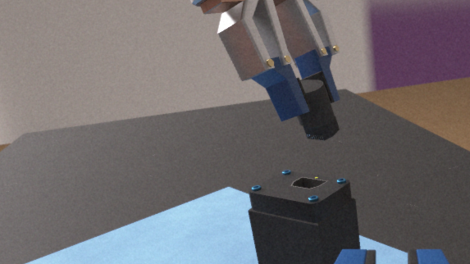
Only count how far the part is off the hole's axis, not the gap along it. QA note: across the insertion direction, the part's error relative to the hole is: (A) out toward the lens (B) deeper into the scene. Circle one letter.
B
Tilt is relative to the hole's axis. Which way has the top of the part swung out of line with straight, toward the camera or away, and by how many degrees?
Toward the camera, 13.1°
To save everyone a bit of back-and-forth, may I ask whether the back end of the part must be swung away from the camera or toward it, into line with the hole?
Away
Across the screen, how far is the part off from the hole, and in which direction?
14.3 mm to the right
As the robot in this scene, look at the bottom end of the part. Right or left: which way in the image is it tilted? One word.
right
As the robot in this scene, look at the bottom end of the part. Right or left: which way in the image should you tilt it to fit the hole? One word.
left
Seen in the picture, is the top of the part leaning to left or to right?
left
